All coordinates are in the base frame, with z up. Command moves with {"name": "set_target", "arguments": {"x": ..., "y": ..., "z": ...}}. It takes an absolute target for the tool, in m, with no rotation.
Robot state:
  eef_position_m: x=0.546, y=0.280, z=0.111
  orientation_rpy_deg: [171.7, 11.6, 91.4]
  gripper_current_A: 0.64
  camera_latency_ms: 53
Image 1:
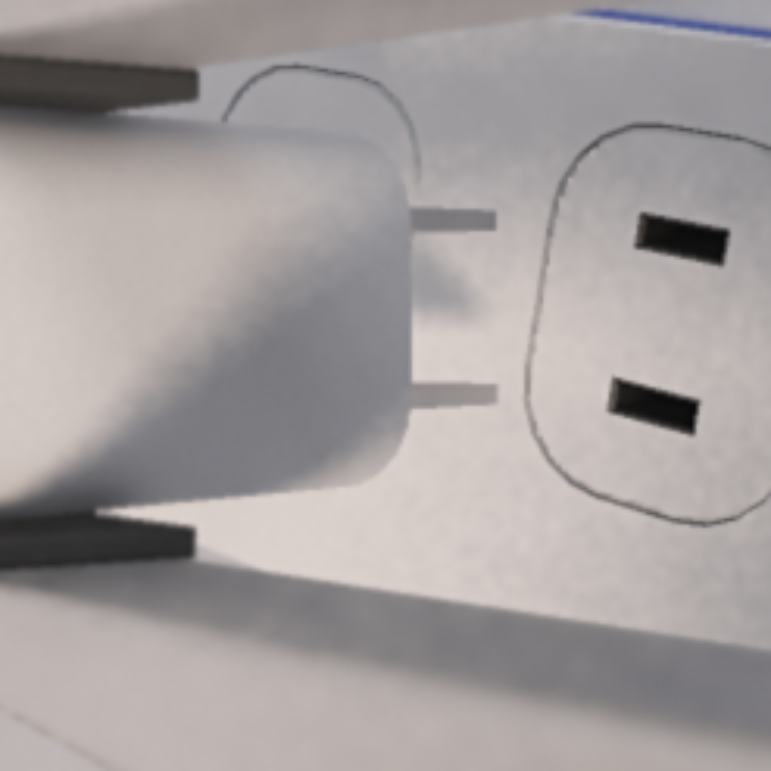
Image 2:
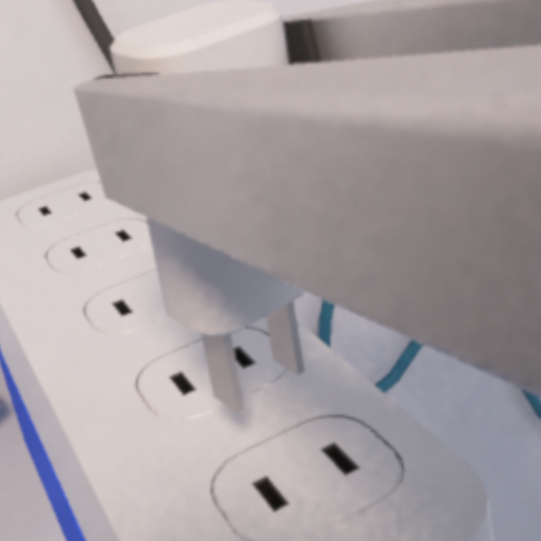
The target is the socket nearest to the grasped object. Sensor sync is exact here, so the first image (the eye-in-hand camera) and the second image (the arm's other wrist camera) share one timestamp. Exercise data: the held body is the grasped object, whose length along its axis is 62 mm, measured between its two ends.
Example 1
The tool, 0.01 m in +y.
{"name": "set_target", "arguments": {"x": 0.546, "y": 0.290, "z": 0.111}}
